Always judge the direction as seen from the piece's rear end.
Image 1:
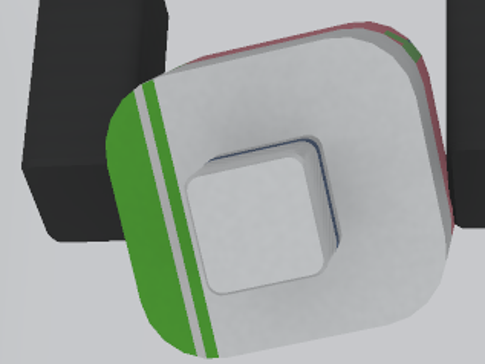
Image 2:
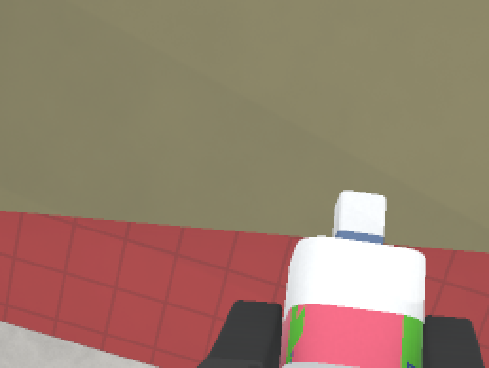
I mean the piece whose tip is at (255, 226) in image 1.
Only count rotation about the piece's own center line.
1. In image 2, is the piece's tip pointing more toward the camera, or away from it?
away
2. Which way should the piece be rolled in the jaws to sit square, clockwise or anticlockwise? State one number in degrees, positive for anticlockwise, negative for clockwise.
10
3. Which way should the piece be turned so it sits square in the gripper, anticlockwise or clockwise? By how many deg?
10° anticlockwise
